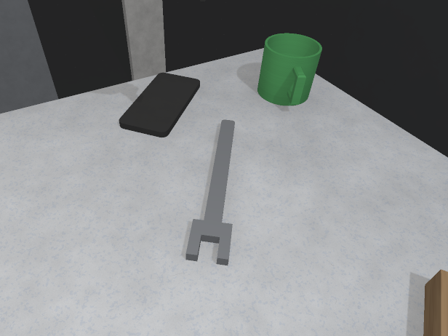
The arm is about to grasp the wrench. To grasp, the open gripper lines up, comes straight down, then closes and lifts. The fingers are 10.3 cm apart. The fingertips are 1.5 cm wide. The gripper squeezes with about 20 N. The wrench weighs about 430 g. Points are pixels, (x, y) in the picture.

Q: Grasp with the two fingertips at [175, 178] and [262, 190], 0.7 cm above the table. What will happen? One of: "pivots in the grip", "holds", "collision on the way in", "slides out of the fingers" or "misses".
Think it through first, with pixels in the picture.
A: Way in: clear.
The fingers overlap it by 0.4 cm from their tips.
Width at the pads: 1.9 cm
Once gripped, the pads press on it head-on.
Weight: about 430 g
Center of mass: [218, 184], 0.1 cm horizontally from the middle of where it's gripped
The pads can hold that.
Answer: holds
